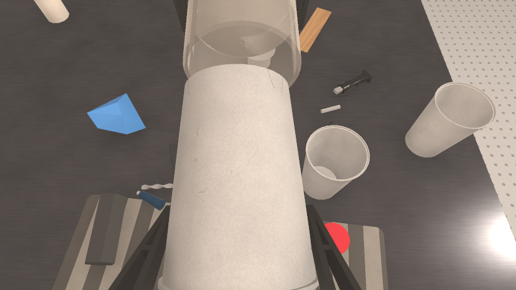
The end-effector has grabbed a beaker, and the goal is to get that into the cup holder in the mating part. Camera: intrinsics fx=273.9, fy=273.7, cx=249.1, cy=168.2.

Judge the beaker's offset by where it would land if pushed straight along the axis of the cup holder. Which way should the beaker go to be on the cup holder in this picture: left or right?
right

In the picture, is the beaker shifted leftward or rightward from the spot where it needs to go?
It's shifted leftward.

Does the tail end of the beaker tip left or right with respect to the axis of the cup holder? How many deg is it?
Right, 1 deg

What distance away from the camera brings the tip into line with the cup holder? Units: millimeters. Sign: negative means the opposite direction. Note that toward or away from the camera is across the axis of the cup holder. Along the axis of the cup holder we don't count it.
5

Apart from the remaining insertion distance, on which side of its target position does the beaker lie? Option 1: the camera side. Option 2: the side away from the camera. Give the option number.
1

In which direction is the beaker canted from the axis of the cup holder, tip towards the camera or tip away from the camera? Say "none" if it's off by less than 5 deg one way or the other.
Towards

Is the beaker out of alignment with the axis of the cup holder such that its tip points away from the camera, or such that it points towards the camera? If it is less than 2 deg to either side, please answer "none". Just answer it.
Towards
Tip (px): [237, 92]
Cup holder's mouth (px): [242, 70]
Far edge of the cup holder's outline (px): [241, 101]
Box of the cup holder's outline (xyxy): [187, 25, 296, 101]
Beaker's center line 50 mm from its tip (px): [238, 191]
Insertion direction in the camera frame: [-0.01, -0.94, 0.35]
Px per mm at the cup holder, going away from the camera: 1.3
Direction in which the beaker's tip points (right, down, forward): [-0.02, -0.98, 0.17]
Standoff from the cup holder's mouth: 18 mm
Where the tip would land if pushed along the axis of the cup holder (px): [237, 63]
